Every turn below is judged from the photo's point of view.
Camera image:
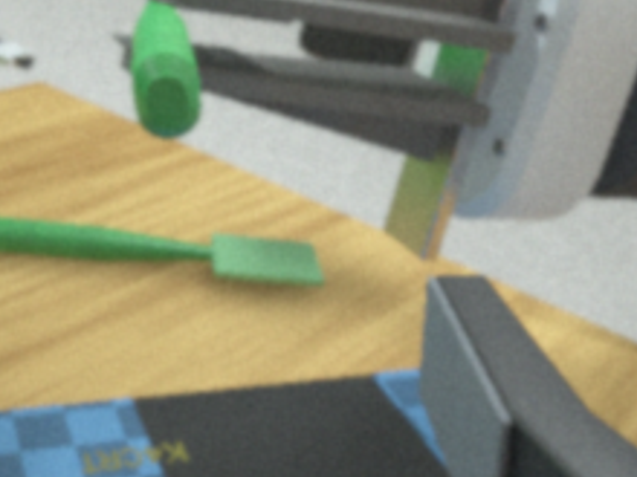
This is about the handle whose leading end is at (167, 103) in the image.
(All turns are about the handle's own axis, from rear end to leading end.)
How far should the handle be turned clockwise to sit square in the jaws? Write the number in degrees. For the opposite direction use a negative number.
20
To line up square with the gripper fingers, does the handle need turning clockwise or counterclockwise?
Clockwise
